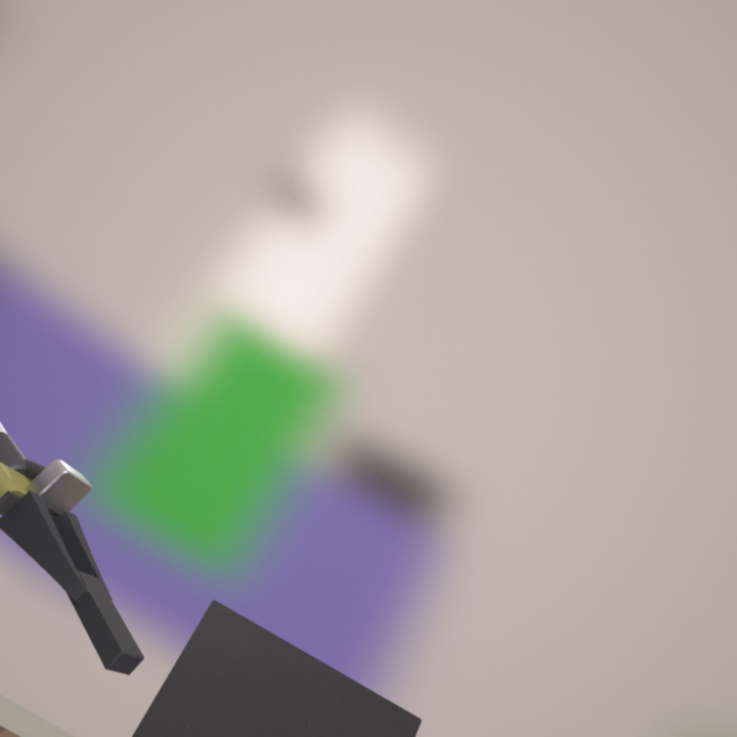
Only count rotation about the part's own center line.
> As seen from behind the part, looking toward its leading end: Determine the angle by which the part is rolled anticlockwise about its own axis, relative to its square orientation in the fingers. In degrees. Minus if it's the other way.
-4
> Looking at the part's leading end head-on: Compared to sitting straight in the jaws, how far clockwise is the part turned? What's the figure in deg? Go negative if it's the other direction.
-4
